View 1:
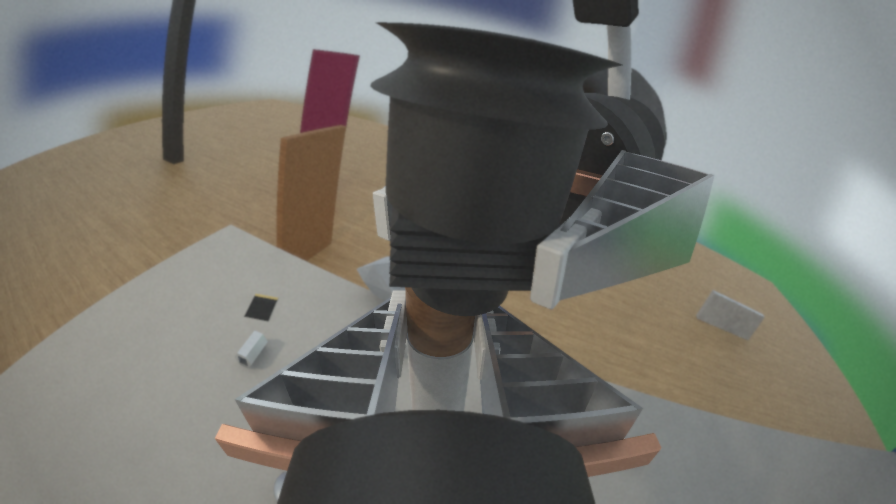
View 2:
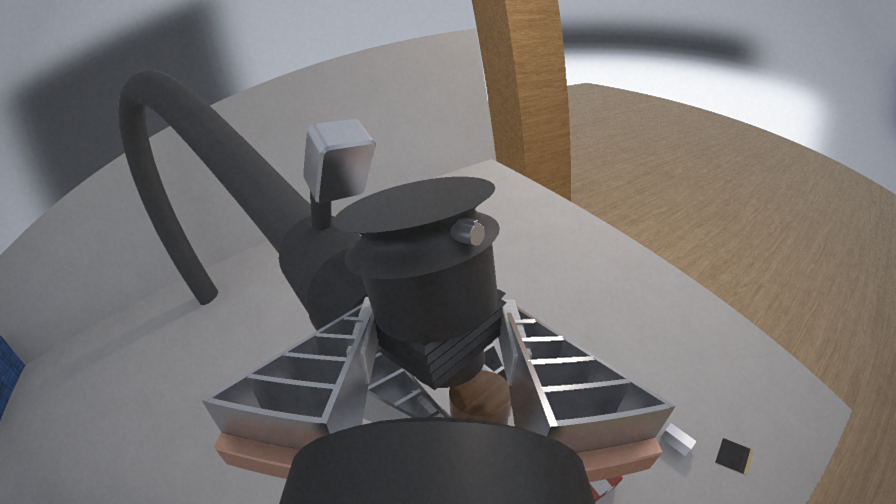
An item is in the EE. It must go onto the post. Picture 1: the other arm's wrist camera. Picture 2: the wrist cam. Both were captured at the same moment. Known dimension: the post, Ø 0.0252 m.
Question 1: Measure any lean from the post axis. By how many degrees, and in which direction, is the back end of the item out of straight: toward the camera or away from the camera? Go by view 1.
4°, toward the camera

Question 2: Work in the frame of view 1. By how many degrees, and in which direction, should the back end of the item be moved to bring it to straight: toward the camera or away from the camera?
4°, away from the camera

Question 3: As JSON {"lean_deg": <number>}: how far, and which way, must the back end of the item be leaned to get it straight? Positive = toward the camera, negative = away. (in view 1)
{"lean_deg": -4}

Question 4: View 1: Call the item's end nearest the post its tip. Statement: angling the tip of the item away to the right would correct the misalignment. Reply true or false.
true

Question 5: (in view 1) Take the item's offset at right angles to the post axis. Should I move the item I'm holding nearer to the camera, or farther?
I should move it farther.

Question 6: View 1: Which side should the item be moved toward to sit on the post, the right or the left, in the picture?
left

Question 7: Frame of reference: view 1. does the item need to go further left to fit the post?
yes
